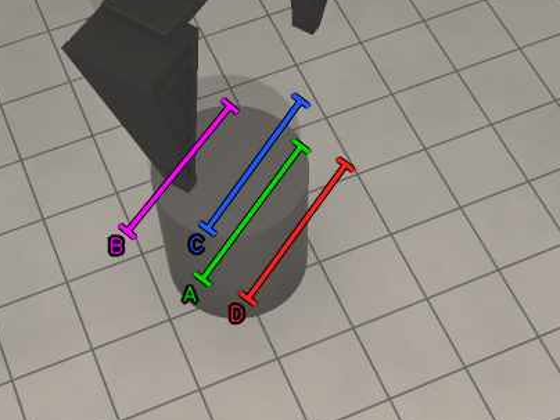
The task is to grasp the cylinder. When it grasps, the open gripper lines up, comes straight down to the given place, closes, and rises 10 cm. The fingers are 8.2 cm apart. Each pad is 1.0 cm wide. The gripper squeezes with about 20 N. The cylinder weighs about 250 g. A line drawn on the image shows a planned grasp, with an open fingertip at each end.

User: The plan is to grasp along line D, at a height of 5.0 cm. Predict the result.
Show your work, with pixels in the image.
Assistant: Open fingertips: [247, 298] and [345, 164]
Way in: clear.
The fingers overlap it by 2.8 cm from their tips.
They meet a corner or a slope.
That's too steep for friction to hold.
Answer: It slips out as the fingers close.
